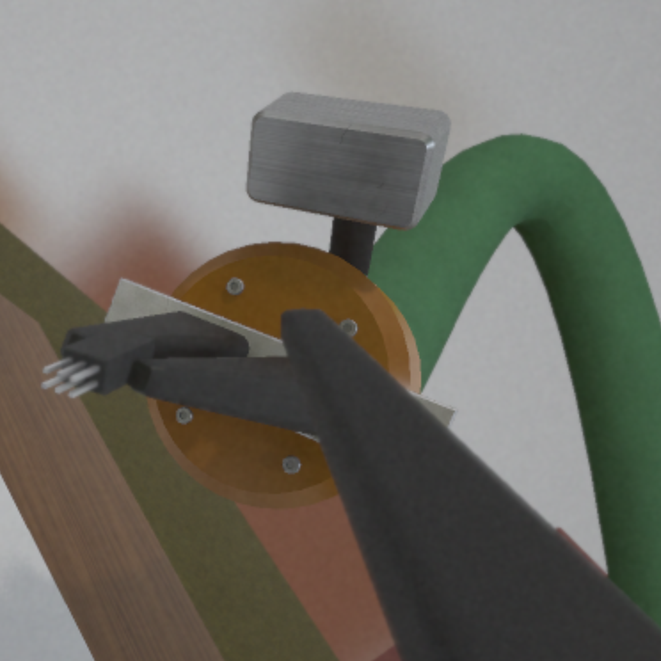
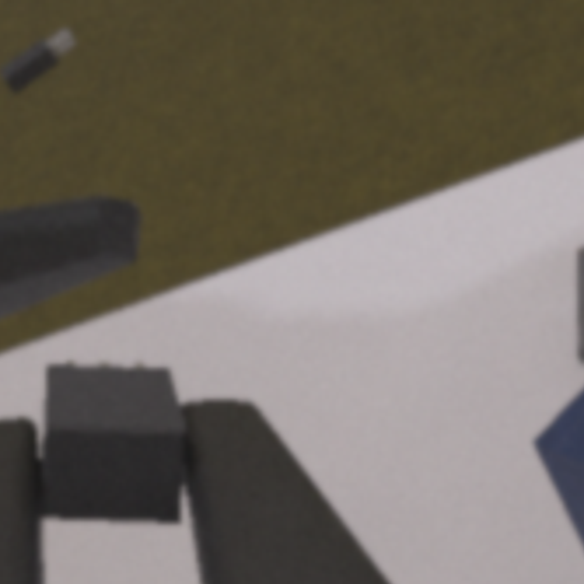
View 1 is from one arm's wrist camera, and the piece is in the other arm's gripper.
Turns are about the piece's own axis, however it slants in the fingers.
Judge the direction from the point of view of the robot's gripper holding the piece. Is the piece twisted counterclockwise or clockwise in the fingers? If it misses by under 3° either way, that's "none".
Clockwise
